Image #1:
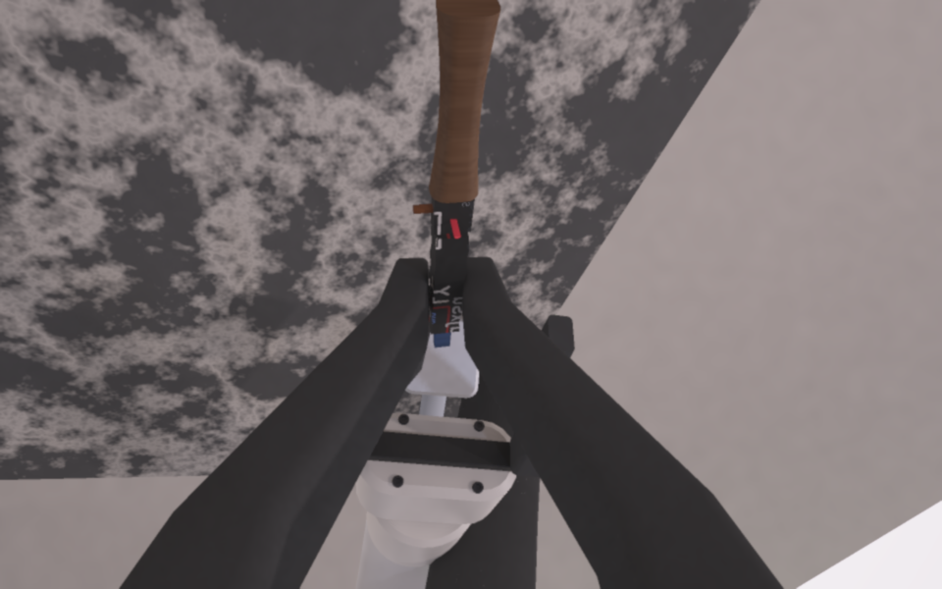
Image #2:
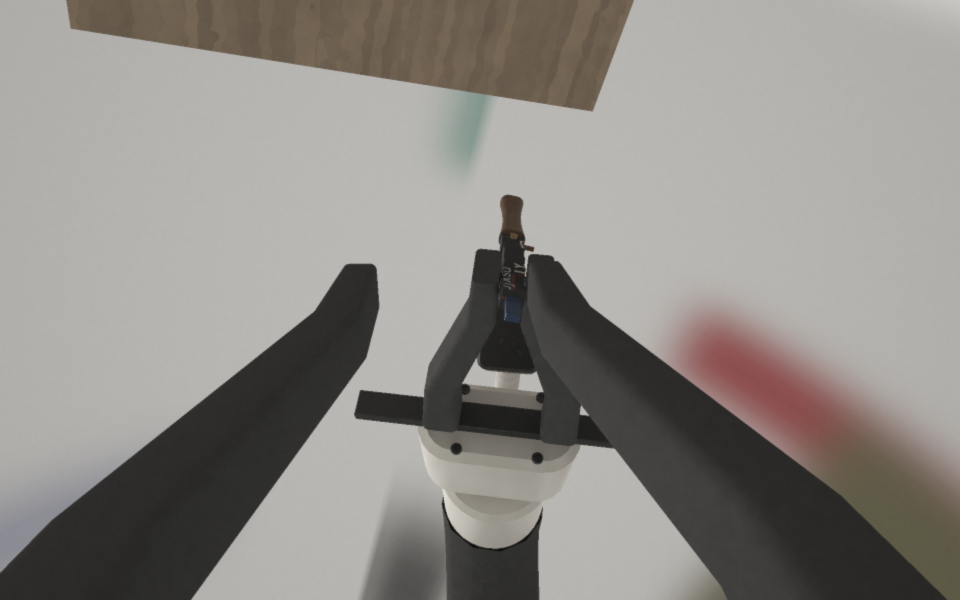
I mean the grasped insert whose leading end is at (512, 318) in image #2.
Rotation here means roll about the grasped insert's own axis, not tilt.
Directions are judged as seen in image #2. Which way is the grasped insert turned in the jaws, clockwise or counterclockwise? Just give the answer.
clockwise
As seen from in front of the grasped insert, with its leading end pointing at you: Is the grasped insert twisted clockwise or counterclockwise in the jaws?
clockwise
